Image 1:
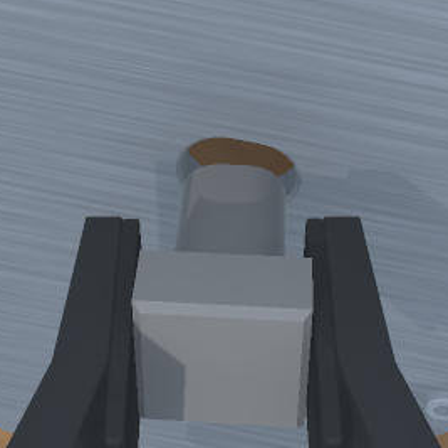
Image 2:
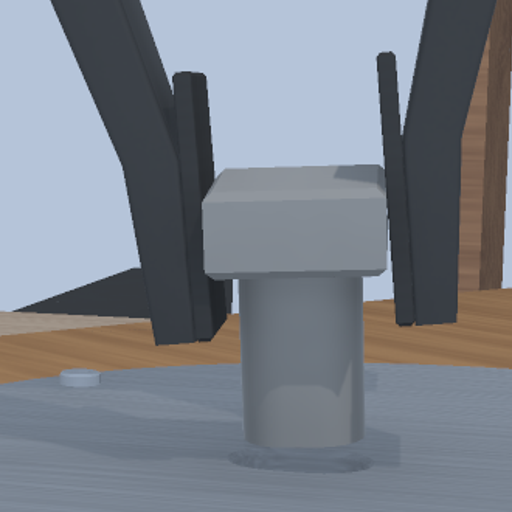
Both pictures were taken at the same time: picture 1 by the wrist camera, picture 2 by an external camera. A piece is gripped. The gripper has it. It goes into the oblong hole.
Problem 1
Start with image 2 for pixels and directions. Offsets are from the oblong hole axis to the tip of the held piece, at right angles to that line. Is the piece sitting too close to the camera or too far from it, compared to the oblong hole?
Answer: Too far
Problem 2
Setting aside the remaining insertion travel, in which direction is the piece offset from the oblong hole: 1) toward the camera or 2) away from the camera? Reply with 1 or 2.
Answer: 2
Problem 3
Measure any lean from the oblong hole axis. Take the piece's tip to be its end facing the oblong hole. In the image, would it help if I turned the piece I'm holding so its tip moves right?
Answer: No
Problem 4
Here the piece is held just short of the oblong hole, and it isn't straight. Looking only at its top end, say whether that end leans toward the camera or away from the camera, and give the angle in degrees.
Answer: Toward the camera, 5°
